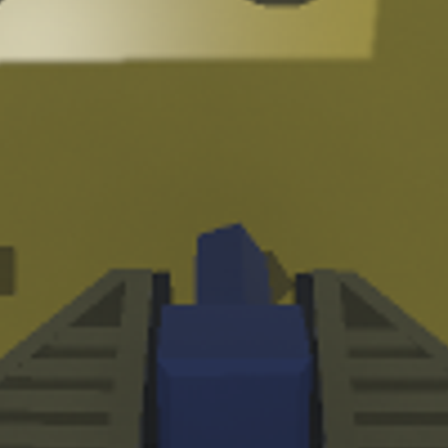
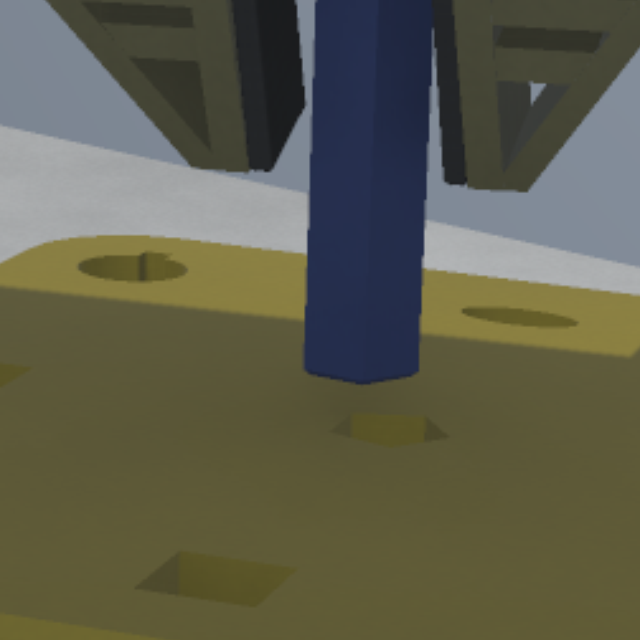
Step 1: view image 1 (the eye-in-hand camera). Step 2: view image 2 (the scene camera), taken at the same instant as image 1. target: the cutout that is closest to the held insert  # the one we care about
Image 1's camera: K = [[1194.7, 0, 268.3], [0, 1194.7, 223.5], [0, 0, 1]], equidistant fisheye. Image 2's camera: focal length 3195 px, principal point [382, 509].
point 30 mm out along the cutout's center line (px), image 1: [272, 394]
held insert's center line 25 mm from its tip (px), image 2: [372, 31]
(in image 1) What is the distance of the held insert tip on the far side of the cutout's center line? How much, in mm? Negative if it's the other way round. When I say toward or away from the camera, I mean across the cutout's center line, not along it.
-5
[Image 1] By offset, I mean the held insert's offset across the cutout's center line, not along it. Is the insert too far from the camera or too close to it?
Too close to the camera, by 5 mm.
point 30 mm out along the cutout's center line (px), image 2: [411, 14]
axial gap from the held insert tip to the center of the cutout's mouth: 3 mm
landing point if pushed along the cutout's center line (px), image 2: [357, 407]
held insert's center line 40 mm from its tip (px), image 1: [233, 406]
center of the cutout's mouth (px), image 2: [389, 429]
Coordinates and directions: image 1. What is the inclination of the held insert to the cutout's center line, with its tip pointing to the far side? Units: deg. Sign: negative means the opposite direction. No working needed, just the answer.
1
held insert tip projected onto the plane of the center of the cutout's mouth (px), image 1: [227, 247]
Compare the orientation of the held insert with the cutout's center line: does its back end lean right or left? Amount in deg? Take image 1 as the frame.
left, 1°
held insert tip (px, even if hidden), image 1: [227, 255]
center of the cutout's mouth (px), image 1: [256, 283]
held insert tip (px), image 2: [359, 371]
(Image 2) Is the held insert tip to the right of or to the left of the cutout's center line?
left
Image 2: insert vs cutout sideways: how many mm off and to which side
2 mm, left
